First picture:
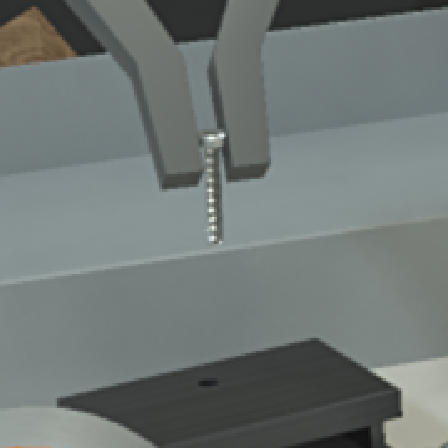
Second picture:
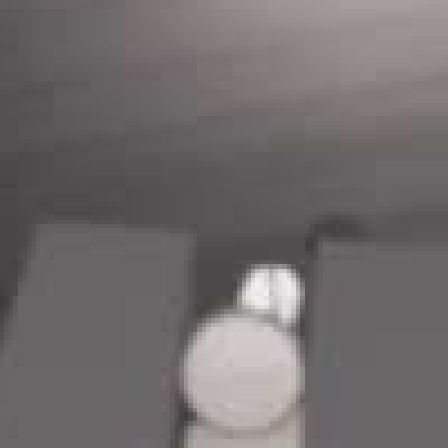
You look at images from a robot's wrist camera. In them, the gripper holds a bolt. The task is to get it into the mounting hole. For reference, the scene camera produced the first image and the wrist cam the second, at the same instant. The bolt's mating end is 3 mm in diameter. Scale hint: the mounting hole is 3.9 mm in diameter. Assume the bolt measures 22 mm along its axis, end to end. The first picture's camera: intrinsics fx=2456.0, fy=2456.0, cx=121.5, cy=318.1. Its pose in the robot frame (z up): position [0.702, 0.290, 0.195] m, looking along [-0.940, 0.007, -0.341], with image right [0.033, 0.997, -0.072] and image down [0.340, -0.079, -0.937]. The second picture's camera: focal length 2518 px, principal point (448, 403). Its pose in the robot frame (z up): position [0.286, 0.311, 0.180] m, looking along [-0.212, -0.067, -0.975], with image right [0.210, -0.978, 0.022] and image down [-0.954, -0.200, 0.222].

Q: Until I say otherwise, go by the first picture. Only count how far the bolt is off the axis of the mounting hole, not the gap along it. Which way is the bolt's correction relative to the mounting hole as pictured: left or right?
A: Left

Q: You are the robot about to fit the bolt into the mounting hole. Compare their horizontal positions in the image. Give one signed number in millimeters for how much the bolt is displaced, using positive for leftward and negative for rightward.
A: -3.2 mm

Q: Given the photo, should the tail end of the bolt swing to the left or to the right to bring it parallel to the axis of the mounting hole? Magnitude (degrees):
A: left, 1°

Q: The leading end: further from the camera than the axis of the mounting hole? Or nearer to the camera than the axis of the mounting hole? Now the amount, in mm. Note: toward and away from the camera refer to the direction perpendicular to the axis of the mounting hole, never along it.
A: nearer, 1.2 mm

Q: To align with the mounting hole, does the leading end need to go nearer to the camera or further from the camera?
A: further
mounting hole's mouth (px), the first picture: (208, 382)
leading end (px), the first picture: (216, 242)
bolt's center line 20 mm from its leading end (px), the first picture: (211, 141)
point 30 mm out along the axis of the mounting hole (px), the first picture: (198, 236)
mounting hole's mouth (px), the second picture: (336, 244)
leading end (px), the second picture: (272, 295)
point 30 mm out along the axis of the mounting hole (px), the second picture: (324, 336)
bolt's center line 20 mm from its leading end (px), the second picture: (245, 368)
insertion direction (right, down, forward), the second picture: [-0.02, -0.22, 0.97]
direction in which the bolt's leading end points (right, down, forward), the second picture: [-0.01, -0.21, 0.98]
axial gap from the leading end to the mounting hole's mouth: 28.8 mm
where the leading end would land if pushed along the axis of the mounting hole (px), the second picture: (293, 214)
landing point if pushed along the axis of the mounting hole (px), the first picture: (224, 384)

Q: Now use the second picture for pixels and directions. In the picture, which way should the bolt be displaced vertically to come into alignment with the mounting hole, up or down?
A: Down

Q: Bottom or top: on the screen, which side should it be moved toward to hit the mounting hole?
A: bottom
